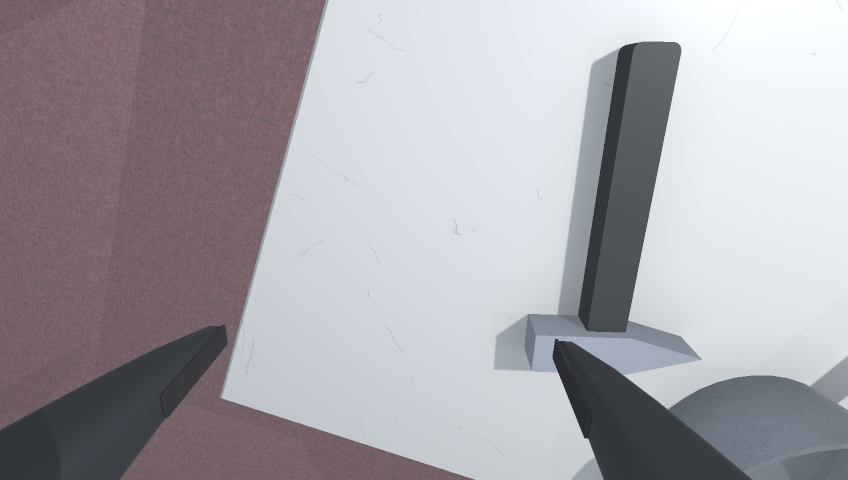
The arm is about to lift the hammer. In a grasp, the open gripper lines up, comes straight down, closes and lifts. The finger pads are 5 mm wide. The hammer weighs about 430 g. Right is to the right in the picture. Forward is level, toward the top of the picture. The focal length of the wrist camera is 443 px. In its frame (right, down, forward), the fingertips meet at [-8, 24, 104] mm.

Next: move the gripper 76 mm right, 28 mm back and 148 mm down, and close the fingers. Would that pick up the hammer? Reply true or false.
false

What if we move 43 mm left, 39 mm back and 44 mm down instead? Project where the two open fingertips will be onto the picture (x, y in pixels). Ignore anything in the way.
[182, 359] and [393, 368]

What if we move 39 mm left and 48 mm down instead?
[177, 256] and [402, 265]

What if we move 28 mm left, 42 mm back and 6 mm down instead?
[161, 447] and [432, 461]
